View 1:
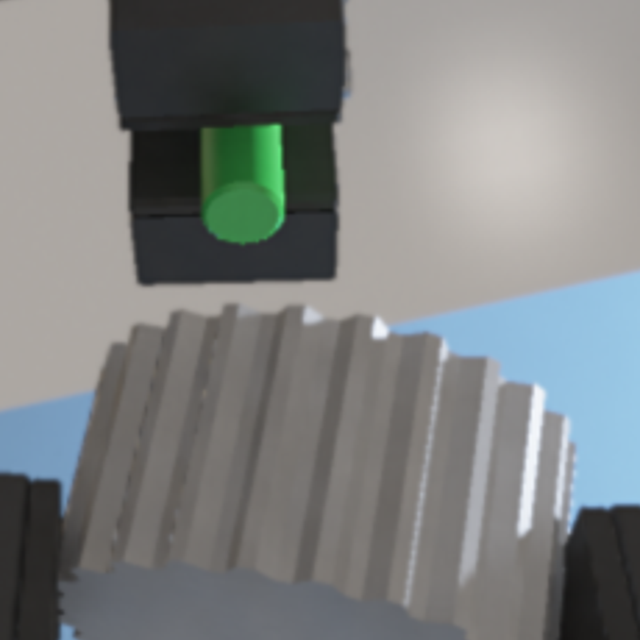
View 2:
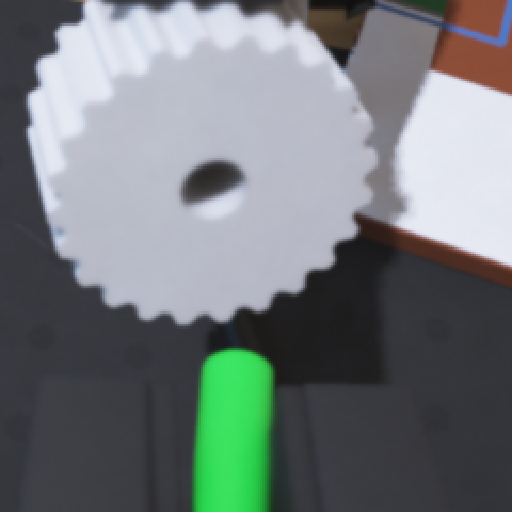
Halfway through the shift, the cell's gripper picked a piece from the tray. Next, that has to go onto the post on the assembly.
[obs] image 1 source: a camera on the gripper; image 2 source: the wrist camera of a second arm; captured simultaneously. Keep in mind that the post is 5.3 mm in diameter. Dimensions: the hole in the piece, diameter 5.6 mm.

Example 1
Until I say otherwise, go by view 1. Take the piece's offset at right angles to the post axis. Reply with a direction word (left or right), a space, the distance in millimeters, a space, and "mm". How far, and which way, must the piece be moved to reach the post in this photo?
left 4.7 mm

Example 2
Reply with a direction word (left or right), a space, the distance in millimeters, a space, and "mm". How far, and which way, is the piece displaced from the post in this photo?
right 4.7 mm

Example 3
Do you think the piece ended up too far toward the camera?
No

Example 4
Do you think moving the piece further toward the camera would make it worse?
No

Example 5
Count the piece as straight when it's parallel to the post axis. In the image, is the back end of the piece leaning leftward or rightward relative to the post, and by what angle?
Leftward, 13°

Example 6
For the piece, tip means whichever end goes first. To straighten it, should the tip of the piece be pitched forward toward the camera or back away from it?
The tip should be pitched back away from the camera.

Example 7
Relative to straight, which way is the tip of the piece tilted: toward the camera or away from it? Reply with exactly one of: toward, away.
toward
